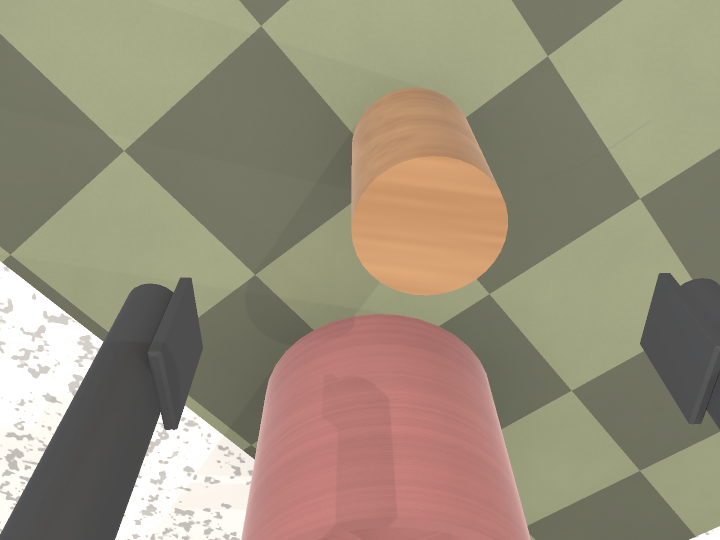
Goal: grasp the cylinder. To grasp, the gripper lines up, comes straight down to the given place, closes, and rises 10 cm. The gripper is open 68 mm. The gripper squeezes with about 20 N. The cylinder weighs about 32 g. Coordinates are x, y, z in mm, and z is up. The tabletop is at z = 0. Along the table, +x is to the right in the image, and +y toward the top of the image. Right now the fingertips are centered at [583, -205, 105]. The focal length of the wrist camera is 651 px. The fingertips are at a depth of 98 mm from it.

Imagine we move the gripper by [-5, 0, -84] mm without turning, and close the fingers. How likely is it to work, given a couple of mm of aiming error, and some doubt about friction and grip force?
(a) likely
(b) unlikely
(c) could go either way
c
